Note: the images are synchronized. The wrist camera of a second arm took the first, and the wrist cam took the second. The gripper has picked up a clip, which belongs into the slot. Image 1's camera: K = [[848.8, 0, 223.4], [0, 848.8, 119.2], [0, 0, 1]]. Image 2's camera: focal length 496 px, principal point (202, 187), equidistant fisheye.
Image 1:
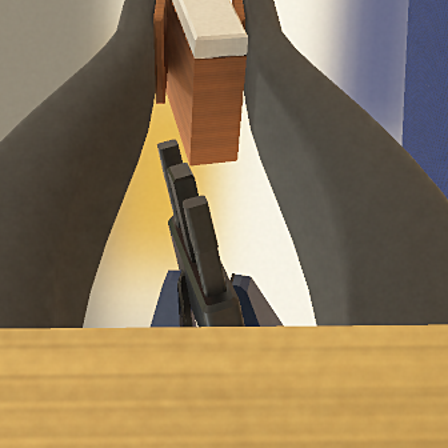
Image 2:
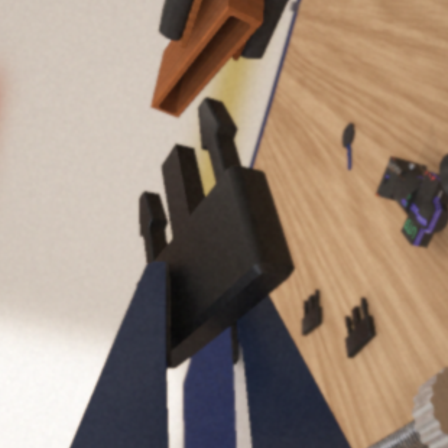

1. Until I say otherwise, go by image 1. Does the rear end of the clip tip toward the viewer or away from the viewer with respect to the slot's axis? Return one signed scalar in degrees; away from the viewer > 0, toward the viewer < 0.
-14
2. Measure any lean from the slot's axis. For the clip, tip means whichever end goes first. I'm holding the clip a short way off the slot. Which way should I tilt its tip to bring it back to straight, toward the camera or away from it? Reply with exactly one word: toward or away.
toward
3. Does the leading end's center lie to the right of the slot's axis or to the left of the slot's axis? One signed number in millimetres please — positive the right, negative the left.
-1.1
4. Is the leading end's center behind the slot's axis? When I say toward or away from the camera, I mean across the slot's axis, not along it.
Yes
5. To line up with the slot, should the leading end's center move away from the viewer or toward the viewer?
Toward
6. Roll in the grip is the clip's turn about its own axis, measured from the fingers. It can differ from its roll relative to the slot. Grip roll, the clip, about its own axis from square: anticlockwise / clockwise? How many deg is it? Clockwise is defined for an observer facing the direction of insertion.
Clockwise, 26 deg
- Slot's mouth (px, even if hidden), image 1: (189, 95)
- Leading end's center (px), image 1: (180, 170)
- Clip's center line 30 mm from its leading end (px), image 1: (209, 296)
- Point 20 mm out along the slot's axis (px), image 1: (185, 181)
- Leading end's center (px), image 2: (177, 155)
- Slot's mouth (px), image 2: (199, 70)
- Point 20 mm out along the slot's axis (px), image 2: (186, 144)
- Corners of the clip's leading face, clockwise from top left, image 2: (205, 96), (224, 102), (154, 203), (137, 200)
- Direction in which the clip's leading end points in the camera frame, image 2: [-0.17, -0.77, 0.61]
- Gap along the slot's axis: 20.6 mm
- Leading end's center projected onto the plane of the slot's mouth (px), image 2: (190, 79)
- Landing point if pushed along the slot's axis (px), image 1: (183, 83)
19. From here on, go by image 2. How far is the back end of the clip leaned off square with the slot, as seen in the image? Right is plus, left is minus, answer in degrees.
15°
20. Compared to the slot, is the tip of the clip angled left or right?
Left.
